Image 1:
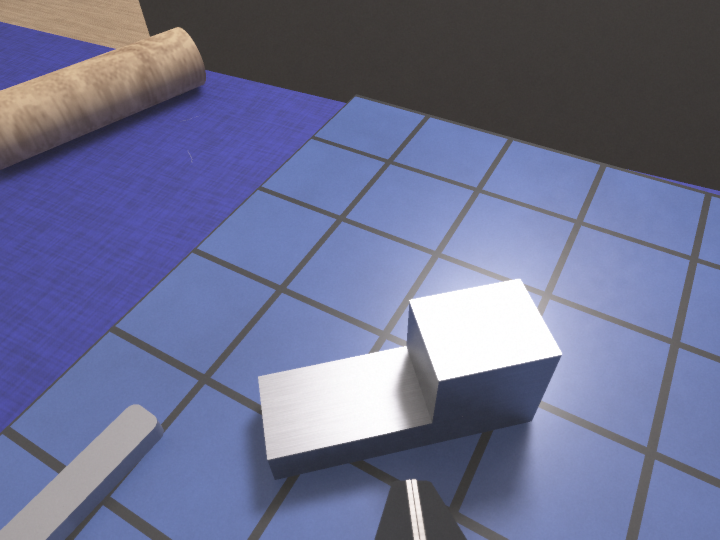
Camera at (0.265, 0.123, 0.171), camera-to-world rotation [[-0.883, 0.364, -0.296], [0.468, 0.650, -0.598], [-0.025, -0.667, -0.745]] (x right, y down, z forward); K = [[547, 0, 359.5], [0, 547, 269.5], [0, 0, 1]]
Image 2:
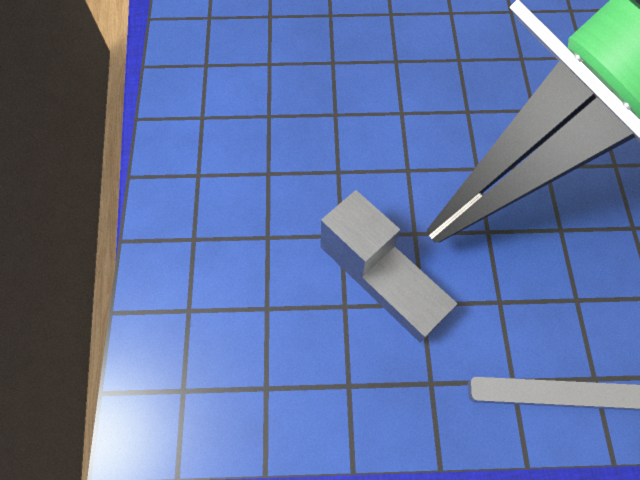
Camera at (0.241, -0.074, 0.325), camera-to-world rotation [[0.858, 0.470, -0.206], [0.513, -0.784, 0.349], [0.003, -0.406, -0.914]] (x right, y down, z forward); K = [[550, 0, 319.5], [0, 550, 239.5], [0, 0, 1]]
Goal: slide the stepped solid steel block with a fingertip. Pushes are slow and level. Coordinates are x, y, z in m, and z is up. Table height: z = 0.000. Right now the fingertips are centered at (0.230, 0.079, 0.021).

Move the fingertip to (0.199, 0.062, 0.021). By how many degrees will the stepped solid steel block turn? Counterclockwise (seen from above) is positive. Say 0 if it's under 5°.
8

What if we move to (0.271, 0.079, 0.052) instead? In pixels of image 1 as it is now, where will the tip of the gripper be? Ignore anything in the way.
(248, 525)
